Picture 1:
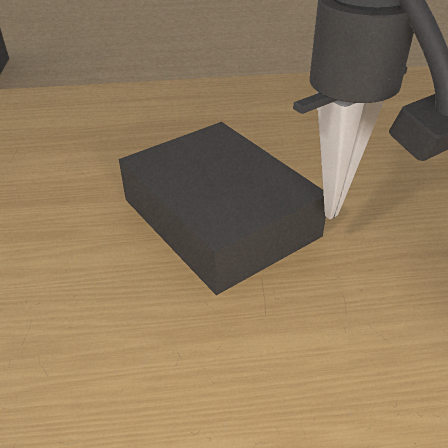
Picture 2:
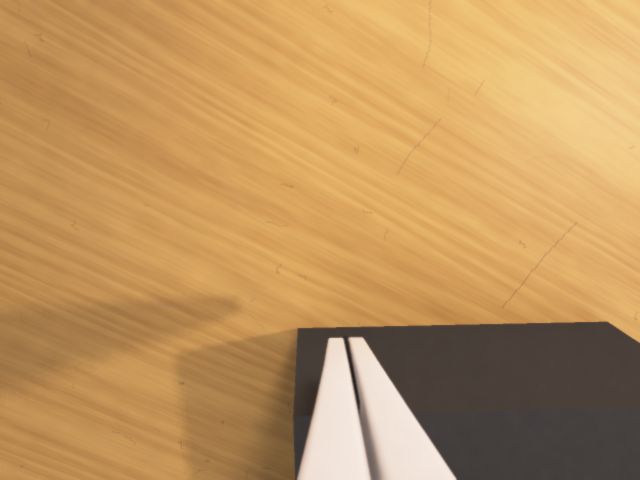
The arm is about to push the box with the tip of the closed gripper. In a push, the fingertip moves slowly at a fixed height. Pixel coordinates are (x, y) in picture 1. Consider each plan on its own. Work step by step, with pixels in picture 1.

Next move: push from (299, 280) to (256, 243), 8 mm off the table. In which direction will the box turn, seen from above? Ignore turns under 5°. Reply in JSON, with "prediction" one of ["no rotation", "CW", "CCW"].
Center of mass: (219, 197)
The line of the push goes through the center of mass.
That leaves almost no lever to turn it.
Answer: {"prediction": "no rotation"}

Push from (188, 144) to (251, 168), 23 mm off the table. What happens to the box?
Center of mass: (219, 197)
Looking along the push, its line passes 68 mm left of the center of mass.
Pushing on the left turns it clockwise.
Answer: It slides, and turns clockwise by about 25° (seen from above).

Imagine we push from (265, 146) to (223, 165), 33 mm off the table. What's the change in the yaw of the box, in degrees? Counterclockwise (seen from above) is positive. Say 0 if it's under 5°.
Center of mass: (219, 197)
Looking along the push, its line passes 37 mm right of the center of mass.
Pushing on the right turns it counterclockwise.
Answer: 12

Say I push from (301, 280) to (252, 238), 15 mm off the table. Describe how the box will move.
Center of mass: (219, 197)
Looking along the push, its line passes 3 mm left of the center of mass.
That leaves almost no lever to turn it.
Answer: It slides along with almost no turn.

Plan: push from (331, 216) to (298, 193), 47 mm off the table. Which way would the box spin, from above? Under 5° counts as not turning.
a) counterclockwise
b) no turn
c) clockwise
Center of mass: (219, 197)
Looking along the push, its line passes 51 mm right of the center of mass.
Pushing on the right turns it counterclockwise.
Answer: a
